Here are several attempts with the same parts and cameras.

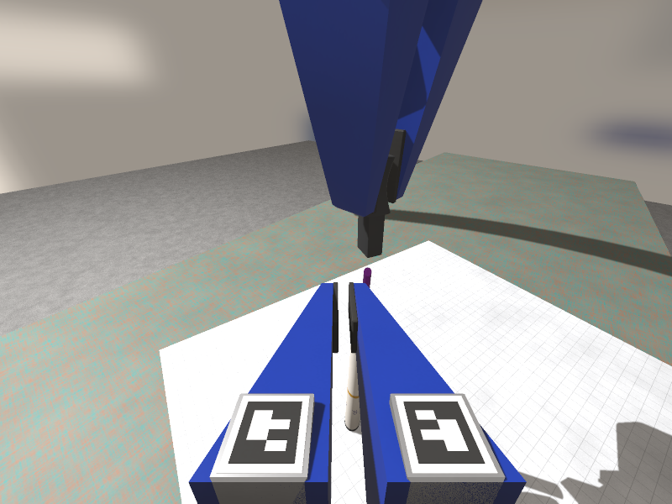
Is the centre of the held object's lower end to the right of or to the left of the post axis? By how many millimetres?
left, 0.3 mm

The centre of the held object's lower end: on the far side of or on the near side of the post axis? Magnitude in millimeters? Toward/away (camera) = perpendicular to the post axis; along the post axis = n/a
far side, 3.4 mm

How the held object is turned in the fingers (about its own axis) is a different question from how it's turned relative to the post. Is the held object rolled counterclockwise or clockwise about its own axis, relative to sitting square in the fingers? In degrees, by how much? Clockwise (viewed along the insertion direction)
clockwise, 29°
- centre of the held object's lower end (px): (369, 250)
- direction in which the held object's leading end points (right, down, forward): [0.03, 0.85, 0.53]

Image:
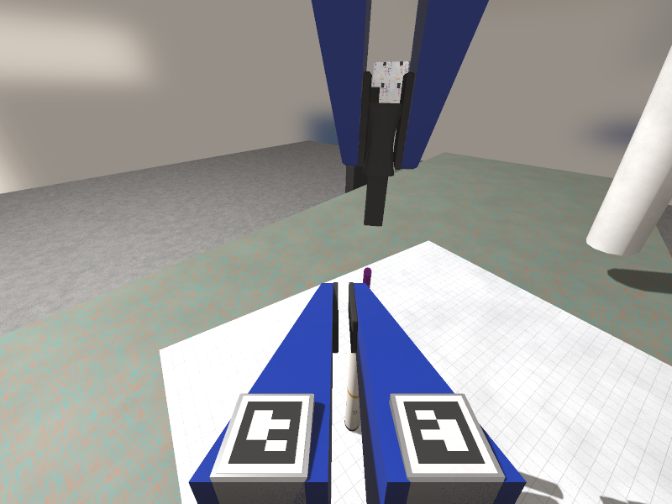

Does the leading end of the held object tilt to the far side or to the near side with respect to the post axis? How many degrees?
0°

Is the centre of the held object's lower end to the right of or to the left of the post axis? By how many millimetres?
0.0 mm

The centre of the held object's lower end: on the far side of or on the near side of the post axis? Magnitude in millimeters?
0.0 mm

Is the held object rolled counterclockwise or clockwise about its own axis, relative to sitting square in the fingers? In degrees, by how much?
0°
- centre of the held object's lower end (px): (373, 220)
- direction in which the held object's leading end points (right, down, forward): [-0.02, 0.85, 0.53]

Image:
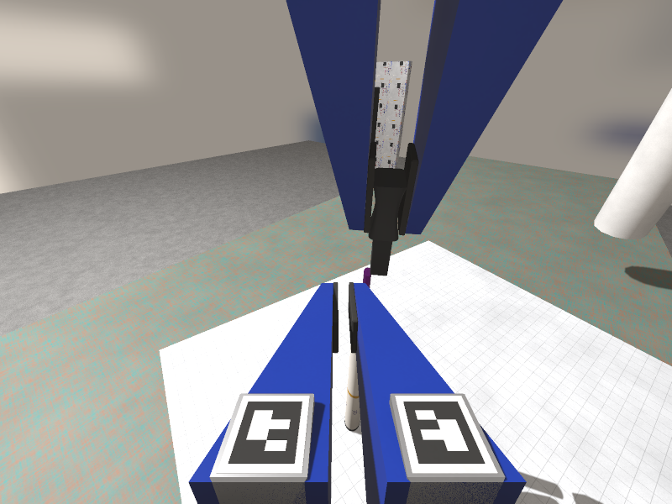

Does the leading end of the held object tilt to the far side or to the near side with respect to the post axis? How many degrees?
far side, 9°

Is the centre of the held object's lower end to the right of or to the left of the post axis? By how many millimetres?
right, 5.1 mm

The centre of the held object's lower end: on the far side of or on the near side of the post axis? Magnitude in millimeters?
near side, 3.8 mm

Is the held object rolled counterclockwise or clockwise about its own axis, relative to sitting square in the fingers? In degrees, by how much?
0°
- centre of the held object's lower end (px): (378, 267)
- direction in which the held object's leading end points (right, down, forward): [0.01, 0.76, 0.65]

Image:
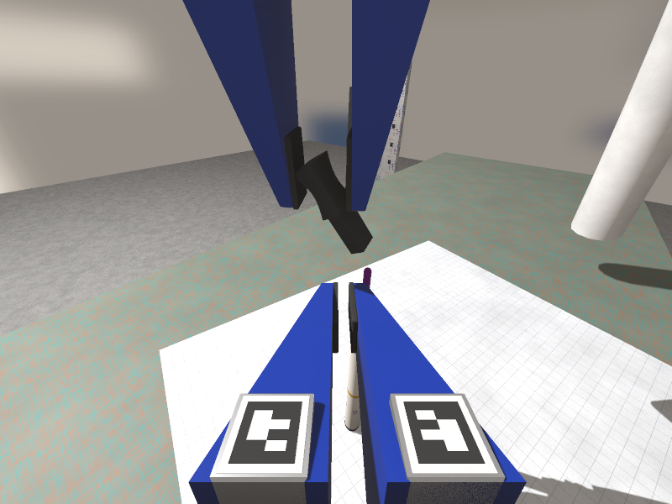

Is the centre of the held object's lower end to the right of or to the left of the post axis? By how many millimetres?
left, 3.9 mm

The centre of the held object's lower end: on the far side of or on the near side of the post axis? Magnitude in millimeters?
far side, 2.4 mm

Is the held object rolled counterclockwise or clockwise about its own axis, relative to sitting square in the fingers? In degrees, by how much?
clockwise, 24°
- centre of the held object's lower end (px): (362, 245)
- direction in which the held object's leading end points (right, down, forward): [0.52, 0.75, 0.41]

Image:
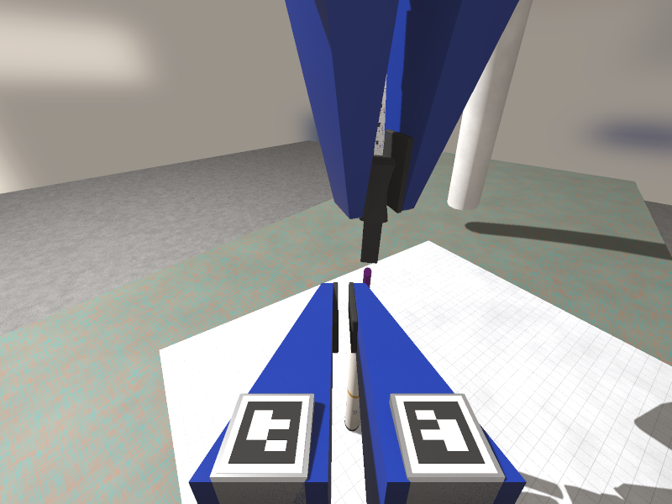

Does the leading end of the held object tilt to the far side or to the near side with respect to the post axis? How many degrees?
0°

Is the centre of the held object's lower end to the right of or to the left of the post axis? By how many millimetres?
0.0 mm

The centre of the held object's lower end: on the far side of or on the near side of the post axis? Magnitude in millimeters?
near side, 0.2 mm

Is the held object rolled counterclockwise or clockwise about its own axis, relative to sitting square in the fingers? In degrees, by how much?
clockwise, 29°
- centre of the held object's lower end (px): (369, 256)
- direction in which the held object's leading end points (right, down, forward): [-0.02, 0.85, 0.53]

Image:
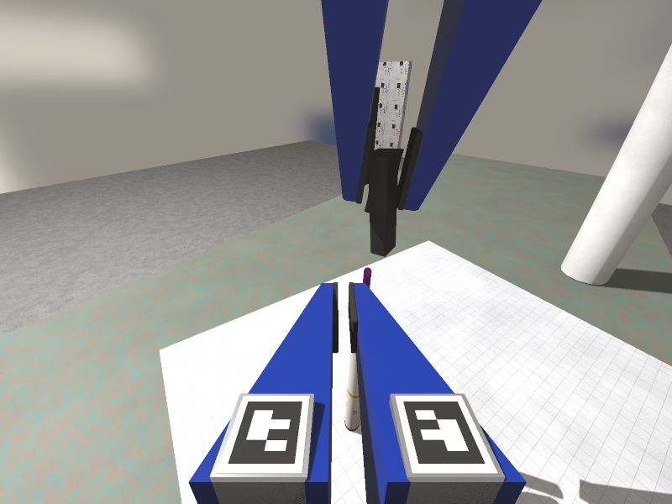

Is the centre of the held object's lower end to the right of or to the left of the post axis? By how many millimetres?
right, 6.4 mm

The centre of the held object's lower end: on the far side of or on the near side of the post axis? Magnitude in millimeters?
far side, 3.9 mm

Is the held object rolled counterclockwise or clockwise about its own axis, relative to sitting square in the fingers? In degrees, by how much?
clockwise, 28°
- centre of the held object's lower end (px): (383, 249)
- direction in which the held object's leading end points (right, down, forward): [0.09, 0.85, 0.52]

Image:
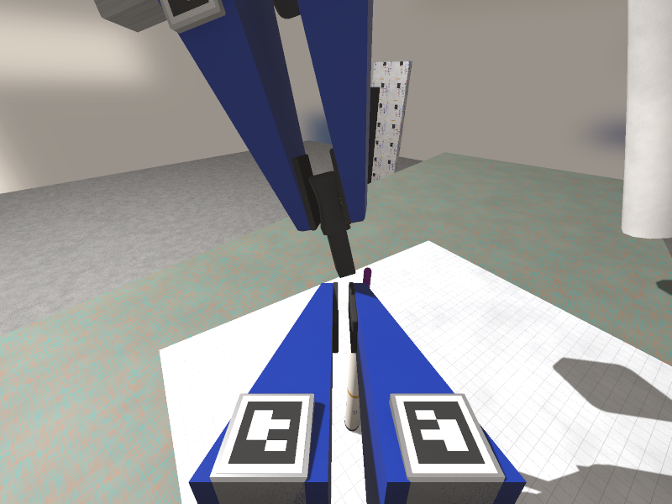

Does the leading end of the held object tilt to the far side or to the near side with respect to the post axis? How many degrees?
near side, 8°

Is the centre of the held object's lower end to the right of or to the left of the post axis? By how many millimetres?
left, 11.0 mm

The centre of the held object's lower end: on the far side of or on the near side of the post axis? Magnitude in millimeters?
near side, 6.6 mm

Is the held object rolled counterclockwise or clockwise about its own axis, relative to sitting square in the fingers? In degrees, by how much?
counterclockwise, 20°
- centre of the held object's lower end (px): (345, 271)
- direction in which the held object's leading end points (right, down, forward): [0.22, 0.90, 0.37]

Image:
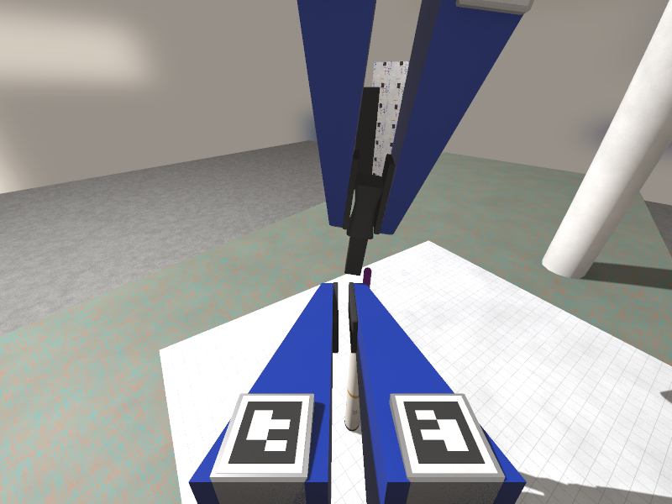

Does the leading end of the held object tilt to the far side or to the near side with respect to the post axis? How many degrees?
0°

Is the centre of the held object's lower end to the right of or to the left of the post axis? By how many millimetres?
left, 7.7 mm

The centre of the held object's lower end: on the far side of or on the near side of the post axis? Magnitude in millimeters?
far side, 0.4 mm

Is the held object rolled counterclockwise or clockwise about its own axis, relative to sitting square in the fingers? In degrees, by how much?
0°
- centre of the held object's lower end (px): (352, 268)
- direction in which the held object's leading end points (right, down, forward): [-0.11, 0.83, 0.55]
